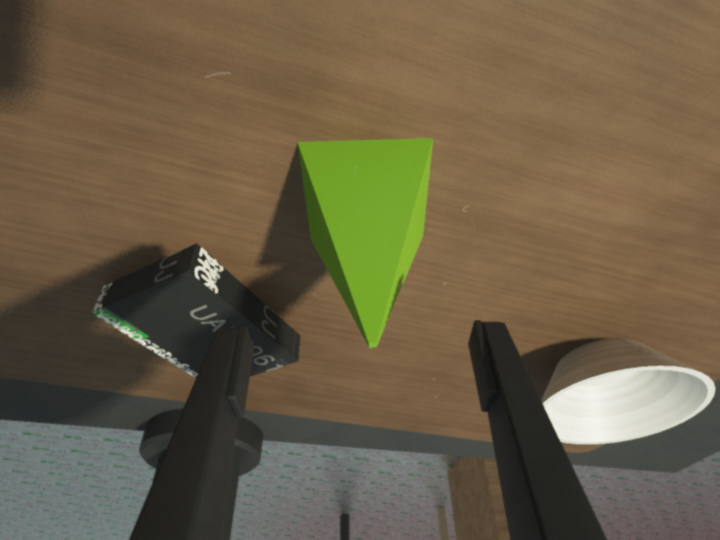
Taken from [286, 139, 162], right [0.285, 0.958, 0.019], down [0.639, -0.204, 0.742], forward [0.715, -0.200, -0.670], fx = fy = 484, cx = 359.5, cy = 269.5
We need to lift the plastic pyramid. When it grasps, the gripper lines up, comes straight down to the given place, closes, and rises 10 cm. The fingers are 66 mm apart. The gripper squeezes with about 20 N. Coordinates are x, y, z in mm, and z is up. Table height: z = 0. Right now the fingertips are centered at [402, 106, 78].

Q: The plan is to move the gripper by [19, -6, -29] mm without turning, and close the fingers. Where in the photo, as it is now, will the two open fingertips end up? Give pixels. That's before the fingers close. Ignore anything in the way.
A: [268, 303] and [446, 299]

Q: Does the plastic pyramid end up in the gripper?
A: Yes
